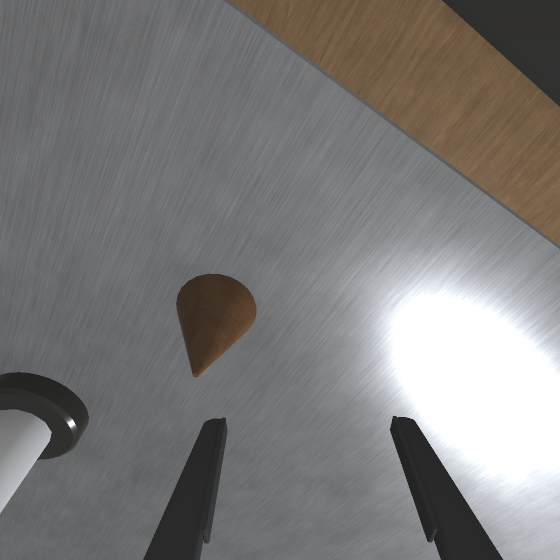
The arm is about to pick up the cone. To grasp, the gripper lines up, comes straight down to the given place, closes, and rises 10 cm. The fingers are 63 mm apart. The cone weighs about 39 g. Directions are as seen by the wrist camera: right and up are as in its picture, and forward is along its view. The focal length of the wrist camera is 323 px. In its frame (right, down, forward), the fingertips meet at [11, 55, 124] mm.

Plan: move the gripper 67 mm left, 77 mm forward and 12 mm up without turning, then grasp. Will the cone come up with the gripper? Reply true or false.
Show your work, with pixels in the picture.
Open fingertips: [140, 349] and [241, 347]
Their height above the table: 44 mm
Way in: clear.
The fingers overlap it by 23 mm from their tips.
Width at the pads: 21 mm
Once gripped, the pads press on it about 25° from head-on.
Weight: about 39 g
Center of mass: [212, 323], 0 mm horizontally from the middle of where it's gripped
The pads can hold that.
Answer: true
